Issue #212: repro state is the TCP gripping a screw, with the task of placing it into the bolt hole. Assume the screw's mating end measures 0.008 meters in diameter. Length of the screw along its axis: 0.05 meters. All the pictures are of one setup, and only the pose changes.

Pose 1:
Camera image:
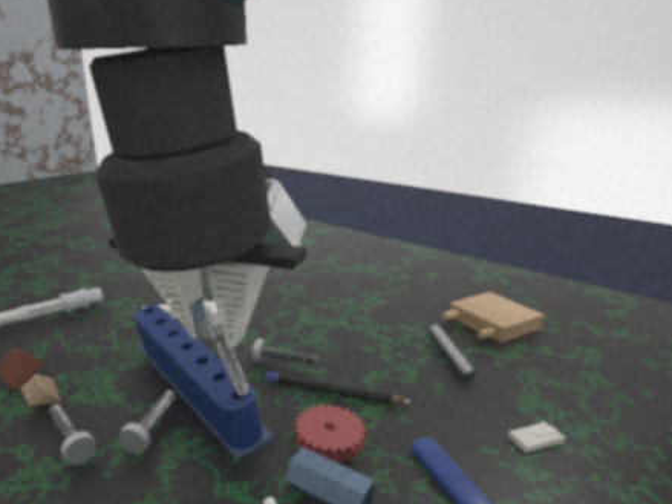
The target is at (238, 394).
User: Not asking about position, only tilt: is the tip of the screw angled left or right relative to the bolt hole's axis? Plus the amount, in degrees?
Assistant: 10° right
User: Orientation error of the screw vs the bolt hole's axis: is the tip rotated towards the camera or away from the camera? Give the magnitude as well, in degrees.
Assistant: 8° towards
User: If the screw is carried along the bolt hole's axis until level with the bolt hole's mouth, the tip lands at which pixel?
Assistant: (245, 396)

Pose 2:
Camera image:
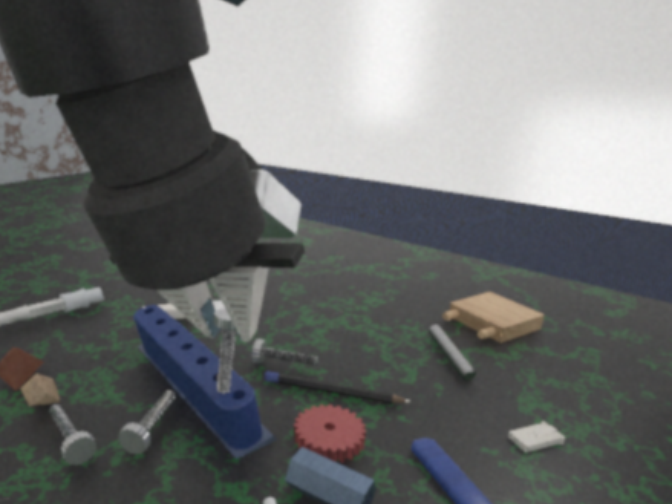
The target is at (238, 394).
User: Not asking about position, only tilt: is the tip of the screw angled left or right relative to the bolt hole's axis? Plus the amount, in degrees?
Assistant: 16° left
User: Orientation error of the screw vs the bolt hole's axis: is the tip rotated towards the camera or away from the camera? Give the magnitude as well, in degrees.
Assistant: 7° towards
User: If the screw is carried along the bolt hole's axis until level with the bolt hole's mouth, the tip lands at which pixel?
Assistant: (223, 391)

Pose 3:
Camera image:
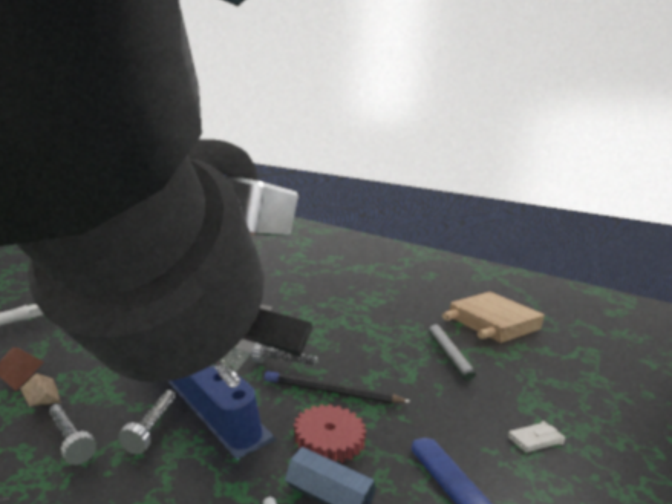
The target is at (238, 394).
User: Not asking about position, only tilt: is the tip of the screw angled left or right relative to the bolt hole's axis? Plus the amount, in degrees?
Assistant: 9° right
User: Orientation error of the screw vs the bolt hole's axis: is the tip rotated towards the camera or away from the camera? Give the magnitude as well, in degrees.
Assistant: 27° away
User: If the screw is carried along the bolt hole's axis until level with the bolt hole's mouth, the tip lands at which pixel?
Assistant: (237, 396)

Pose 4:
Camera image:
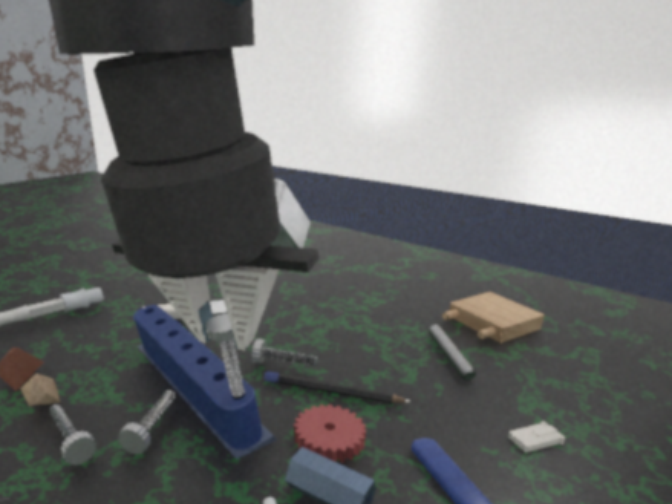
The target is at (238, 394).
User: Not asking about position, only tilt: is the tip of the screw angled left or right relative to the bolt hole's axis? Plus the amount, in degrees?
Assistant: 0°
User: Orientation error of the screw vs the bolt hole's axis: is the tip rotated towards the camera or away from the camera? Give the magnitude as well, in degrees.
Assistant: 0°
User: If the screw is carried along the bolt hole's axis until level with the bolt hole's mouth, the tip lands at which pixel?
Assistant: (238, 394)

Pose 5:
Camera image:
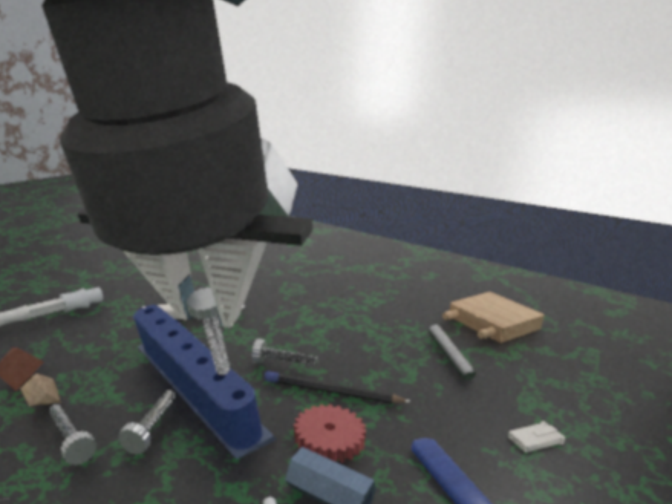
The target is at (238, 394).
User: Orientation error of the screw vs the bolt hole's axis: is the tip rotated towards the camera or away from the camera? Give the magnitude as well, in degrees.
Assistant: 6° away
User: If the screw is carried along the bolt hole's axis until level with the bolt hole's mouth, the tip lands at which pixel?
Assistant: (231, 404)
